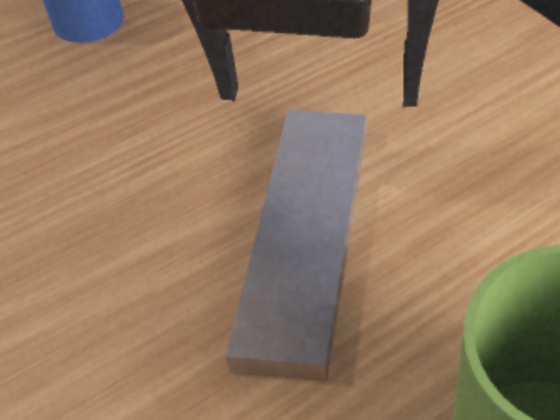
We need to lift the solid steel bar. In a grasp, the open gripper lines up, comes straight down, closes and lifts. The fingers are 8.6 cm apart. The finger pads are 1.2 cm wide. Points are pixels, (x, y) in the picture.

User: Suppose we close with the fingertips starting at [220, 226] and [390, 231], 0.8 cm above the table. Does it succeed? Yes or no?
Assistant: Yes
